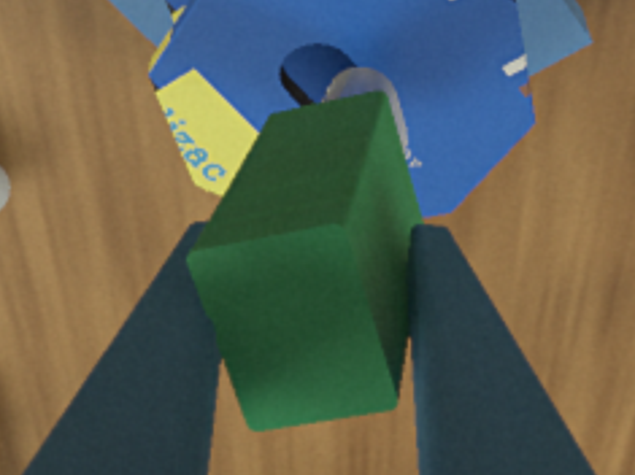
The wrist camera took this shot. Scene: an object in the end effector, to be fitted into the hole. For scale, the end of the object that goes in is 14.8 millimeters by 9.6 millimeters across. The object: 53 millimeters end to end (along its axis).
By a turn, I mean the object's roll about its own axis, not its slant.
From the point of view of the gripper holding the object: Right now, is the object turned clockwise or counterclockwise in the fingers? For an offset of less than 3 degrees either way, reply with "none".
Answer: Counterclockwise
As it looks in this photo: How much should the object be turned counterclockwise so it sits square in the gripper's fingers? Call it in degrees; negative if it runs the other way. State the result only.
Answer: -18
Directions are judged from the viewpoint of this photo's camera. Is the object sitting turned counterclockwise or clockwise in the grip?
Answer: Counterclockwise
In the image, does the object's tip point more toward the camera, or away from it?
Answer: Away
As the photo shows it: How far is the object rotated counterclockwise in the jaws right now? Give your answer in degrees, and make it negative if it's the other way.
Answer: 18
